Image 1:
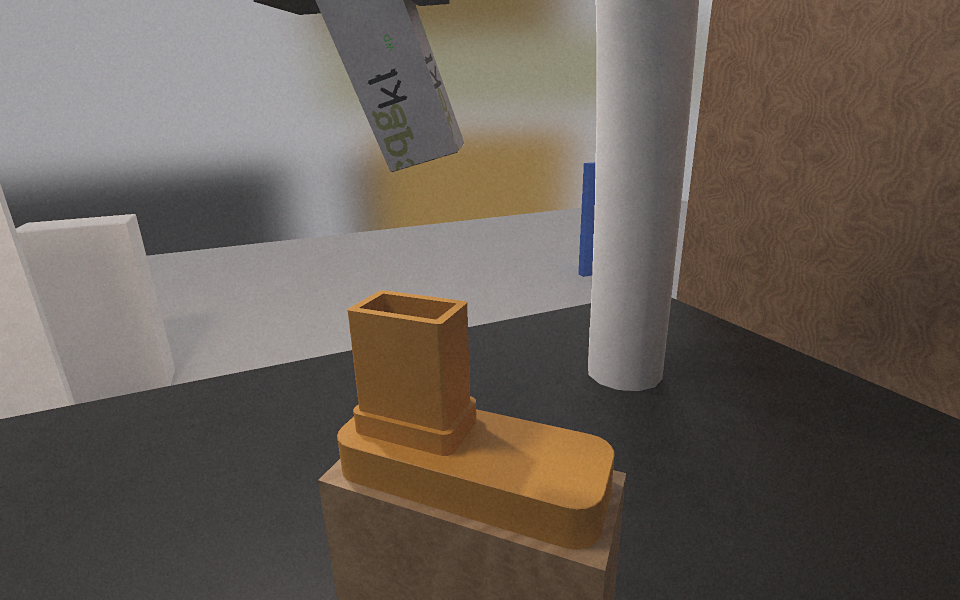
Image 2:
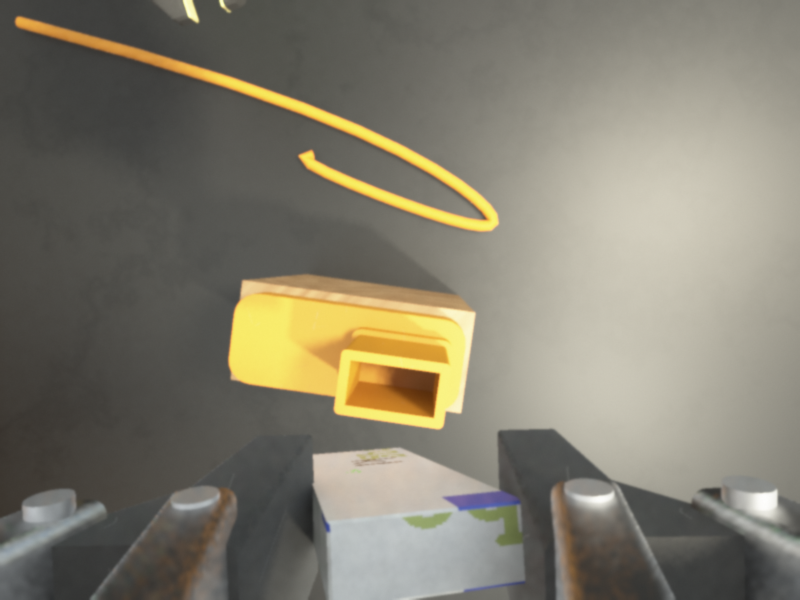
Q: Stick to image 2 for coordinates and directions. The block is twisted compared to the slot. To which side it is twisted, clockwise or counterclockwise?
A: Counterclockwise
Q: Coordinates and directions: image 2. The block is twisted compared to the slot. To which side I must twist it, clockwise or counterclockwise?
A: Clockwise
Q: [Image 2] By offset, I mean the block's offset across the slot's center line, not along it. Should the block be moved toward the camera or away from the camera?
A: toward the camera
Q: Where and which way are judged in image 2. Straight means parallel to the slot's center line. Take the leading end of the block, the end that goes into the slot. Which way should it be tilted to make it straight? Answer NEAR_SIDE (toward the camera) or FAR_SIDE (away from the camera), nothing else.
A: NEAR_SIDE
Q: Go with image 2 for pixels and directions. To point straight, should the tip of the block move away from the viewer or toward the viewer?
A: toward
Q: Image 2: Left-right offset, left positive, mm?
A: 3.3 mm
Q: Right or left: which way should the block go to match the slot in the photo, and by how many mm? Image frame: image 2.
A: Right, 3.3 mm
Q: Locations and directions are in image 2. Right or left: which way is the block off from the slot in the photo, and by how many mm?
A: Left, 3.3 mm
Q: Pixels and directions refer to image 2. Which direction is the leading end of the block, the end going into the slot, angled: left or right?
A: left
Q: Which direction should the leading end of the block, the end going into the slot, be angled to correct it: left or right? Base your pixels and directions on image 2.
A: right
